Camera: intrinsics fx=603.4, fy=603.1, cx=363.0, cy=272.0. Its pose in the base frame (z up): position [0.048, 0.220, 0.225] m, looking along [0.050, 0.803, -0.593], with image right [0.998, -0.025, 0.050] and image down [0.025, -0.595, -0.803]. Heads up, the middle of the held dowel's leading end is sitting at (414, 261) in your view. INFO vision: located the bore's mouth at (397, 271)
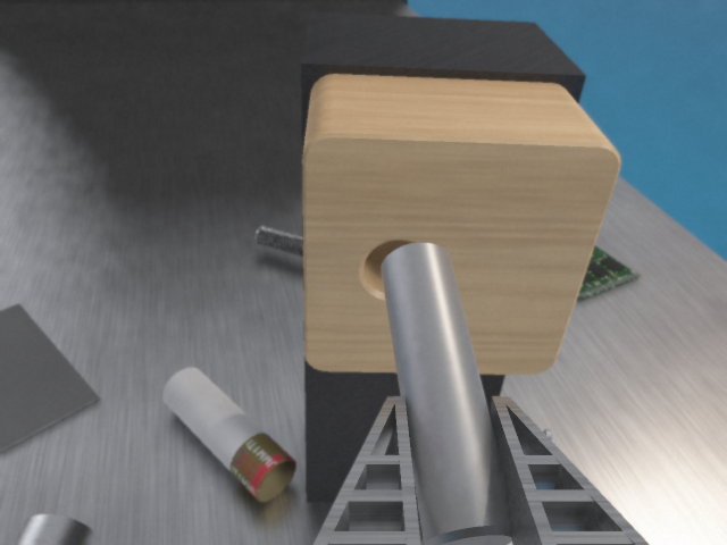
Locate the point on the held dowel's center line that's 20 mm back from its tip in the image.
(434, 356)
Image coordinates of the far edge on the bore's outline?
(401, 297)
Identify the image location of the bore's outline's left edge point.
(364, 276)
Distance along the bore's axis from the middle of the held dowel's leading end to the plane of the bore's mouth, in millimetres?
18.2 mm
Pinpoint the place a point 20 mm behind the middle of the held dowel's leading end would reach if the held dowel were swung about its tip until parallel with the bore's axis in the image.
(426, 334)
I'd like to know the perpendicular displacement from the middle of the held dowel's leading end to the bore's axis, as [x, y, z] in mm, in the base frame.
[-0.6, 0.0, -15.9]
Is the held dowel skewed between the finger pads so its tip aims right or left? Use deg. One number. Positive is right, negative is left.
-6
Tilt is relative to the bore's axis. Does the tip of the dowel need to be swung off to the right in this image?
Yes.
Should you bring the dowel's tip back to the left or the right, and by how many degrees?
The right, 2°
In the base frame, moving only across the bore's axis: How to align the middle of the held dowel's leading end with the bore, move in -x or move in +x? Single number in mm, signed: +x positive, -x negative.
-0.6
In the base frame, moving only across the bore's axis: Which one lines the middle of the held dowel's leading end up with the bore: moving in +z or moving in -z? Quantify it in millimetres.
-z, 15.9 mm
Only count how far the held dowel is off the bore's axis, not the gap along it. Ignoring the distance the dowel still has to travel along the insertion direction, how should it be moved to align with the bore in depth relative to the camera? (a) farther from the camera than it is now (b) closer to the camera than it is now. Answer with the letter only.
a
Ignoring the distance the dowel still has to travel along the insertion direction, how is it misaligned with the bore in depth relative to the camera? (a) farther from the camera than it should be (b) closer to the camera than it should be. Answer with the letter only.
b
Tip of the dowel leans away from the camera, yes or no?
No
